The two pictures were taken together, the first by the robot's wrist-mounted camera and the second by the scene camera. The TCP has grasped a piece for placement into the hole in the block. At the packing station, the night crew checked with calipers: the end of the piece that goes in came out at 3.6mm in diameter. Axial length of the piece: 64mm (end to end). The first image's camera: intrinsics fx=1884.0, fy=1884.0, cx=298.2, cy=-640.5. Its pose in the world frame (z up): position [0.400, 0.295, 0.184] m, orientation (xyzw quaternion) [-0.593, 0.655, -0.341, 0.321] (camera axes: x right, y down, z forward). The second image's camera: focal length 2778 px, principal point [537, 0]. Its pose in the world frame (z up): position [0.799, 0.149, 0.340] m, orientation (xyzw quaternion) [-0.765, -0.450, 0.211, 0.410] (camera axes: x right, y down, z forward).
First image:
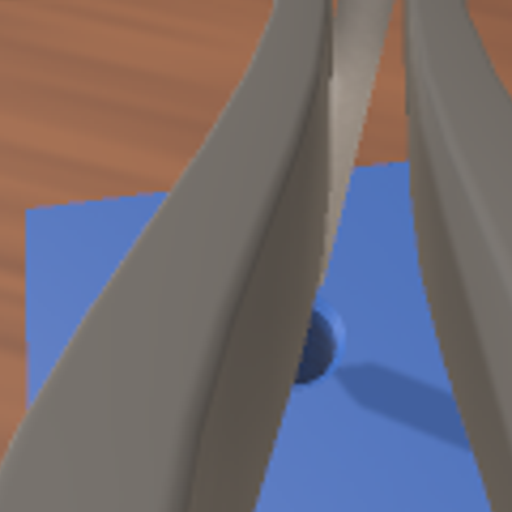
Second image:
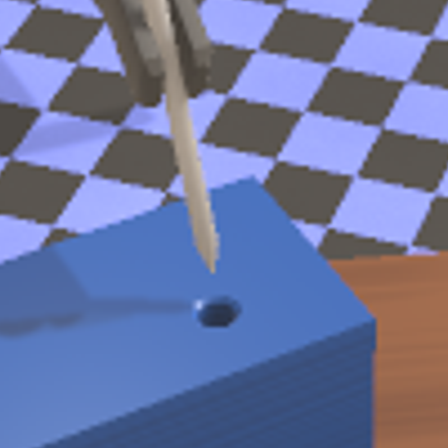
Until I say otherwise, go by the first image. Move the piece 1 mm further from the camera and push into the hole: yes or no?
No. Tilt the piece's top 7° to the left and 4° further from the camera, pivoting on its leading end. Then make that move, and guide it straight in.
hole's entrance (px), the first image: [296, 339]
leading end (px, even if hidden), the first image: [294, 304]
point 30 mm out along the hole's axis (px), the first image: [289, 118]
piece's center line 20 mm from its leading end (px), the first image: [325, 171]
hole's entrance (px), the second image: [216, 311]
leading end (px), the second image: [212, 271]
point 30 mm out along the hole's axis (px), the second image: [212, 169]
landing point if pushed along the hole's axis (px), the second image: [213, 306]
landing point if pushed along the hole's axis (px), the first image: [296, 356]
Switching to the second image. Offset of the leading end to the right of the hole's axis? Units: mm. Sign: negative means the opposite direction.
0
